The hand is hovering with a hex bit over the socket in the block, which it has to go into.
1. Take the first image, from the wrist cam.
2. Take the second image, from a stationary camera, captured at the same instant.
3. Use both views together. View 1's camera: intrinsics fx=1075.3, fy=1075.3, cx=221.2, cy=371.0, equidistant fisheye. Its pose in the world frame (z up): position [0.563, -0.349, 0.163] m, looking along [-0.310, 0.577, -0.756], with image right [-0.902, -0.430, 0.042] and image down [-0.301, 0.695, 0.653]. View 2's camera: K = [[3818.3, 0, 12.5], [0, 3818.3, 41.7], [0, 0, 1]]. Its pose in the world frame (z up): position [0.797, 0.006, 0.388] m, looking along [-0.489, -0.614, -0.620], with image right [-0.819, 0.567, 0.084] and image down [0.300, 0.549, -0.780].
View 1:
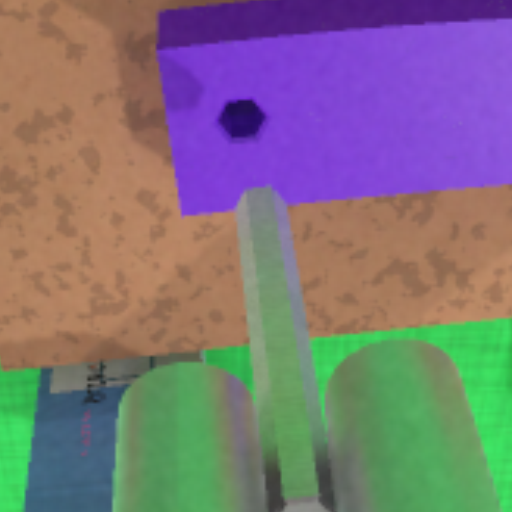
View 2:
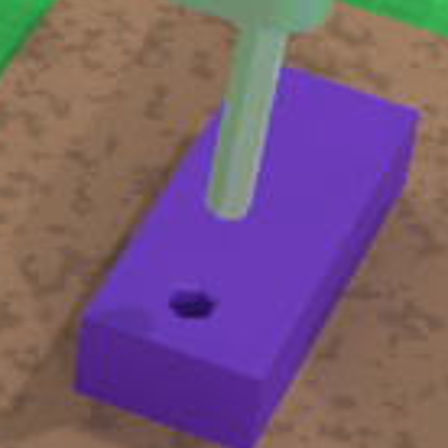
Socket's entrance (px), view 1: (242, 120)
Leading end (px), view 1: (260, 204)
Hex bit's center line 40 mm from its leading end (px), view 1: (291, 431)
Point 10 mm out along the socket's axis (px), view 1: (246, 155)
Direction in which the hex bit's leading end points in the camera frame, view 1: [-0.05, -0.68, 0.73]
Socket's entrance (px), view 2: (191, 300)
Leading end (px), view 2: (227, 206)
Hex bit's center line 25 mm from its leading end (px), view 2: (256, 67)
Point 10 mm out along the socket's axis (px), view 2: (199, 247)
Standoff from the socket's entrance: 18.0 mm
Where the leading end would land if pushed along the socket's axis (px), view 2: (211, 303)
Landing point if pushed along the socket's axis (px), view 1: (251, 137)
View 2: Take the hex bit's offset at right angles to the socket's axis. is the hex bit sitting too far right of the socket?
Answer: yes
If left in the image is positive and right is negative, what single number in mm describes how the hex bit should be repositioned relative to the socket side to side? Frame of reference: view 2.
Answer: +2.9 mm
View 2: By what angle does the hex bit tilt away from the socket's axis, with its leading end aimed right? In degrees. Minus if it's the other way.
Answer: -2
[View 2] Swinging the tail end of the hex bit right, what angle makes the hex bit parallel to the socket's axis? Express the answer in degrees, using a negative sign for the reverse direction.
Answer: -2
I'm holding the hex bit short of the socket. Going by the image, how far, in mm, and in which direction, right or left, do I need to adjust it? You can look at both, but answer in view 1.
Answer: 0.9 mm, left
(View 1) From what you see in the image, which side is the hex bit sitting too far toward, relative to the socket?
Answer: The right
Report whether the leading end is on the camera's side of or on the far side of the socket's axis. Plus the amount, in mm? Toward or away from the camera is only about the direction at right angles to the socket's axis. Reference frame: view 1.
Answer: Far side, 2.8 mm
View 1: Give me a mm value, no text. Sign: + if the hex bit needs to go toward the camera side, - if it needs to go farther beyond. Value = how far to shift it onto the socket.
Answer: 2.8
